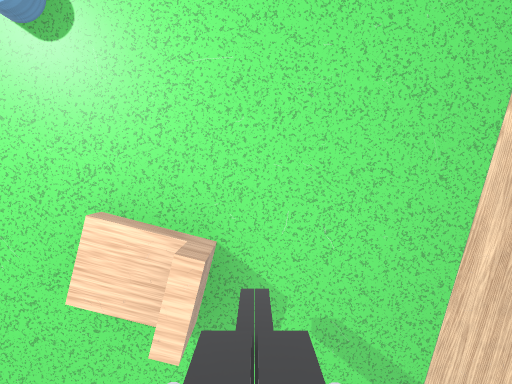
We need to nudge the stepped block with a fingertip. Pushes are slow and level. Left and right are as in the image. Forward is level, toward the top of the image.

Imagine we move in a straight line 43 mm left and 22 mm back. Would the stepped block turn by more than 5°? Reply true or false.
true

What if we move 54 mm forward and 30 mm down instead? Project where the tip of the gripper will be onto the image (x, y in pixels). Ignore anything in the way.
(254, 187)

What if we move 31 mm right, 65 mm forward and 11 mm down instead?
(314, 168)

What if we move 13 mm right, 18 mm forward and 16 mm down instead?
(277, 253)

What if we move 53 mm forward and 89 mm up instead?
(254, 214)
